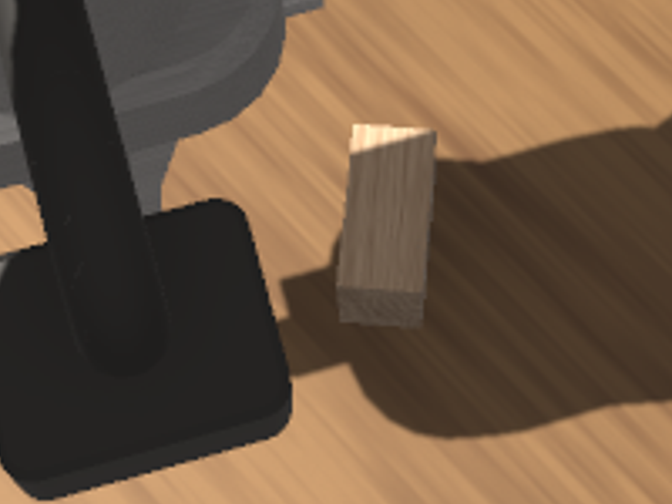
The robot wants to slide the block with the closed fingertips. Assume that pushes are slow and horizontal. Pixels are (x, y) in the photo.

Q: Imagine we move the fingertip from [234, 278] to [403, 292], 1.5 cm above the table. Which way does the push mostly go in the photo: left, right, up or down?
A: right

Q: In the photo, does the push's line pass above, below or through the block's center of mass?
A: Below it

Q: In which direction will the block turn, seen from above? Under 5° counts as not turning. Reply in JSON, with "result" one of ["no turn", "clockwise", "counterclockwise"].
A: {"result": "counterclockwise"}
